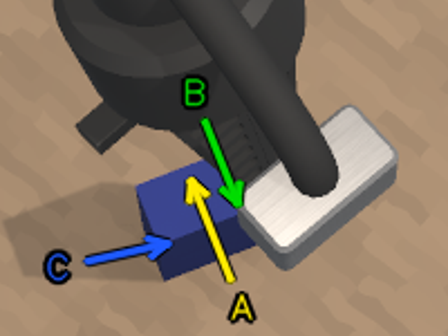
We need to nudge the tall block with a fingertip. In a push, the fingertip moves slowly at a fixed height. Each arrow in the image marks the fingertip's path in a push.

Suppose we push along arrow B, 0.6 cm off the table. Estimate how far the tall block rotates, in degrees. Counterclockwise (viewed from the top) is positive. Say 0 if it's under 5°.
-20

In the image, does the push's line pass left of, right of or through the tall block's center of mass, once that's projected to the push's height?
Right of it

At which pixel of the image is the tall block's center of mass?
[200, 217]

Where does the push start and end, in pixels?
From [204, 121] to [237, 203]
